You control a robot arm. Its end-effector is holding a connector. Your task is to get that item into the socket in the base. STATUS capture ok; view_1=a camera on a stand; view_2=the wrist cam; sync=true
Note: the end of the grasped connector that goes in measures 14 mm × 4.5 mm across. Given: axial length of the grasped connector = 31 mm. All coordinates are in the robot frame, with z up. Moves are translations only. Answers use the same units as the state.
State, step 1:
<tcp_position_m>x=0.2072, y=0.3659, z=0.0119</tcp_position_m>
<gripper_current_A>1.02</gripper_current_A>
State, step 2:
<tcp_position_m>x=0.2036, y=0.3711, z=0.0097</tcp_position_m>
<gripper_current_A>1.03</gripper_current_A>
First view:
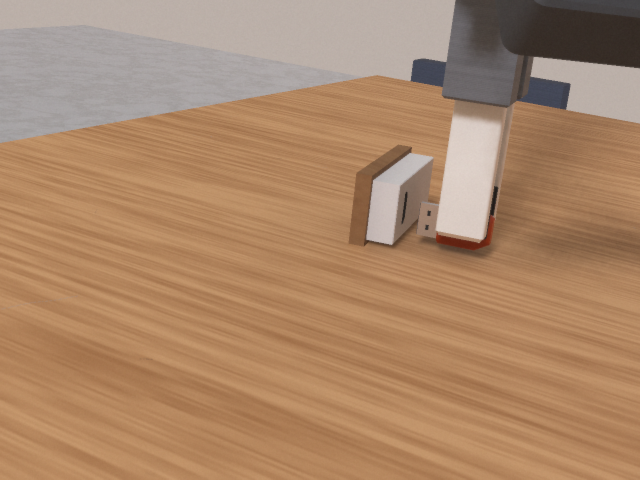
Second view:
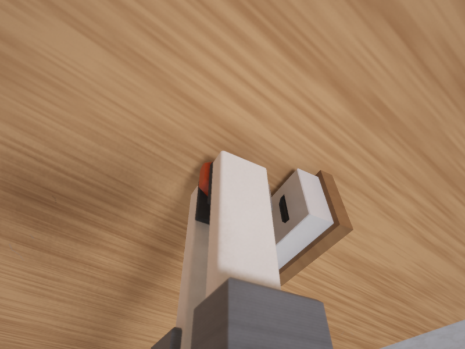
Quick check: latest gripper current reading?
1.03 A
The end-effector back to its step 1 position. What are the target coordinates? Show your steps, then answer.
Now at x=0.2036, y=0.3711, z=0.0097
Move by x=0.0036, y=-0.0052, z=0.0022
x: 0.2036 + 0.0036 = 0.2072
y: 0.3711 - 0.0052 = 0.3659
z: 0.0097 + 0.0022 = 0.0119
So: x=0.2072, y=0.3659, z=0.0119
